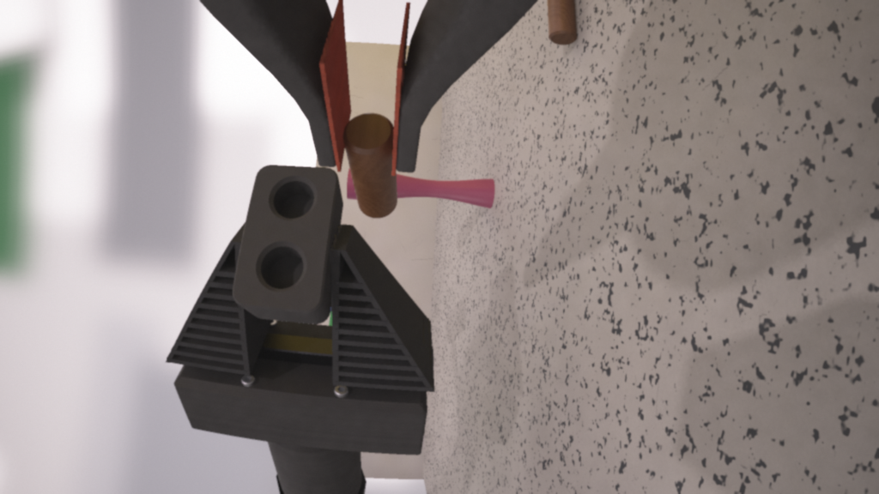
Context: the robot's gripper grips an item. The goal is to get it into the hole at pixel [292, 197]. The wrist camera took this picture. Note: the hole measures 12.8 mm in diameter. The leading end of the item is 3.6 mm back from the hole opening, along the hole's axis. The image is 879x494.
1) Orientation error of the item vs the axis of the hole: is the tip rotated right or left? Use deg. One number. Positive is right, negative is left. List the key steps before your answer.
Tip at [377, 201]
30 mm back along its center line: [369, 143]
If it were straight, that would be at [376, 143]
The difference has a component of 6.1 px left
At about 4.38 px/mm, that's 6.1 / 4.38 = 1.4 mm
Its tail end leans asin(1.4 / 30) = 3° that way, so its tip points right
=> 3
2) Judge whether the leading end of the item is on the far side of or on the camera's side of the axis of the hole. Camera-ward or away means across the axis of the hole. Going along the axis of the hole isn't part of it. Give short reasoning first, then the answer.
Tip at [377, 201], hole at [292, 197]
Gap along the axis ≈ 3.6 mm
Pushed straight in, it lands at [378, 206]
Its miss has a component of 29.7 px towards the camera
Scale that way ≈ 2.98 px/mm
Offset = 29.7 / 2.98 = 10.0 mm
=> Camera's side
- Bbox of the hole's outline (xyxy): [272, 179, 313, 216]
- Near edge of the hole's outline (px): [296, 216]
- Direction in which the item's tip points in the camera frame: [-0.07, 0.35, 0.94]
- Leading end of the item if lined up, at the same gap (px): [290, 192]
